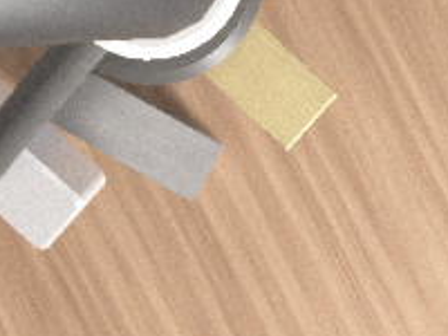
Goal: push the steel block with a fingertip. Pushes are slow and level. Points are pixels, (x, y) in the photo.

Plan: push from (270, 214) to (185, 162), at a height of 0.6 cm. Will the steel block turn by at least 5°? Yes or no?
No
